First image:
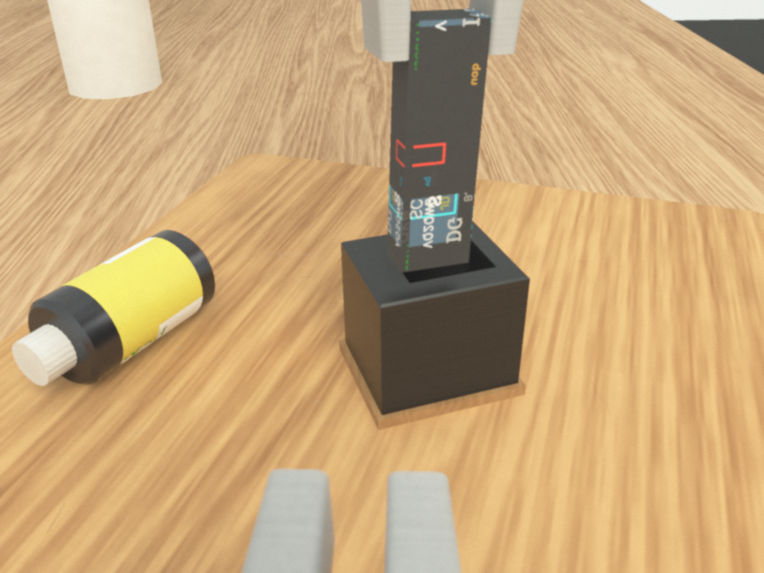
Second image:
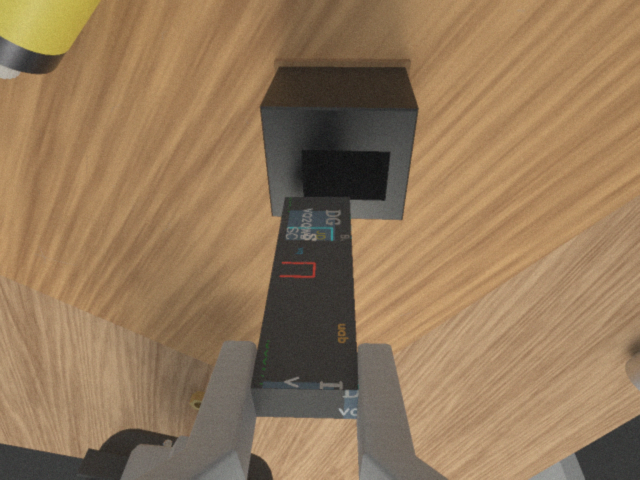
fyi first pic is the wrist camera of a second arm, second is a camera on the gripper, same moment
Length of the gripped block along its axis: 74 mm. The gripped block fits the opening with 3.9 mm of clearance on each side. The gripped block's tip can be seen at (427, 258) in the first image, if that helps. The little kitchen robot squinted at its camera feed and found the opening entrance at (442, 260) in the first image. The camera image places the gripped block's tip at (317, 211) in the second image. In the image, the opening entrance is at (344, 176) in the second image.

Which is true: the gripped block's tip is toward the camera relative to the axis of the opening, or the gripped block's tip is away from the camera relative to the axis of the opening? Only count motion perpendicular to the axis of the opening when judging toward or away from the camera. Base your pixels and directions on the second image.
Away
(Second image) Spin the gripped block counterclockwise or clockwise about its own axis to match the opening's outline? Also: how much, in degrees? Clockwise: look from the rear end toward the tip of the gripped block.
0.0°
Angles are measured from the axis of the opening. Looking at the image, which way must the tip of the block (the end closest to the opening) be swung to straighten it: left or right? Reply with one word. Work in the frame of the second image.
right
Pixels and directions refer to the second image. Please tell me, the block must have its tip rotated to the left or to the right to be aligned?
To the right.
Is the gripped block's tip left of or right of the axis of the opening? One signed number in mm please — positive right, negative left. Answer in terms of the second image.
-8.8
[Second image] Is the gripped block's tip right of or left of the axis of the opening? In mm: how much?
8.8 mm left
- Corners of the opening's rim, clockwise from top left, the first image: (389, 254), (471, 239), (496, 267), (409, 283)
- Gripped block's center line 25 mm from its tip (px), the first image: (431, 185)
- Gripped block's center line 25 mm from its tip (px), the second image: (314, 257)
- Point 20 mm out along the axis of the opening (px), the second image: (343, 208)
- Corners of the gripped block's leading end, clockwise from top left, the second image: (284, 196), (349, 197), (348, 225), (287, 224)
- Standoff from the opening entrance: 8.0 mm
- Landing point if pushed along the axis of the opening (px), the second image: (319, 198)
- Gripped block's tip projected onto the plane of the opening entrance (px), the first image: (426, 280)
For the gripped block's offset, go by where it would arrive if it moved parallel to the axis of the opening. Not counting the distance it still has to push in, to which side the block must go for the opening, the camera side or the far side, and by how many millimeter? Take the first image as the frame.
To the far side, 12.9 mm.
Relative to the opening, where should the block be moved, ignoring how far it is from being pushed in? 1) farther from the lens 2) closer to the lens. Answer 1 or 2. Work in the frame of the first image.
1
